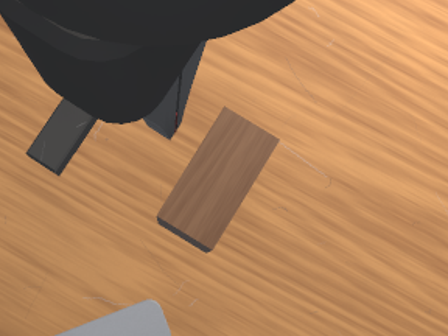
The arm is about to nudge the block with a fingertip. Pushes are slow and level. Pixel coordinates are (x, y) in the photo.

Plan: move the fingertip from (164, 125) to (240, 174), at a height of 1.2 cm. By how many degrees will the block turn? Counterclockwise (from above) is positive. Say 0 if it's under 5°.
-38
